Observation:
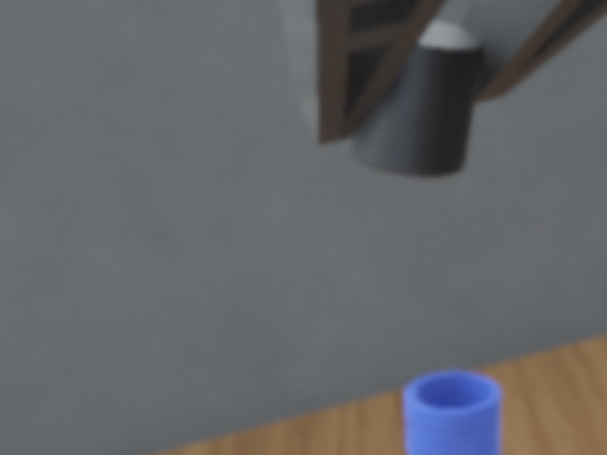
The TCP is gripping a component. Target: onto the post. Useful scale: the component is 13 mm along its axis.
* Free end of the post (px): (452, 391)
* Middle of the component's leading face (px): (406, 158)
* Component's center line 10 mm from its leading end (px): (418, 65)
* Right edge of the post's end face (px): (500, 390)
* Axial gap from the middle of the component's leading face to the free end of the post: 20.3 mm
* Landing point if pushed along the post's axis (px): (413, 327)
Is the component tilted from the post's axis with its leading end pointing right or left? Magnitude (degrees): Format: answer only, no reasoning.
10 degrees left
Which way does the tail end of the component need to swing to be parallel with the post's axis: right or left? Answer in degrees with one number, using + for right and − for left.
-10
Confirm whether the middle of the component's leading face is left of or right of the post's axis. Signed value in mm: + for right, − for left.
-4.4
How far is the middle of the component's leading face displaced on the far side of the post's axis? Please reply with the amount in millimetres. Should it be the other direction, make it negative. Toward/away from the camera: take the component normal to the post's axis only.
18.7
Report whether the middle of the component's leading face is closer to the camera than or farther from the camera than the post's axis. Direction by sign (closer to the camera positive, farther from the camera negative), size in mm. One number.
-18.7
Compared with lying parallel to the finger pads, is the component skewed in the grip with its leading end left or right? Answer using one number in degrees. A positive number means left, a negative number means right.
14
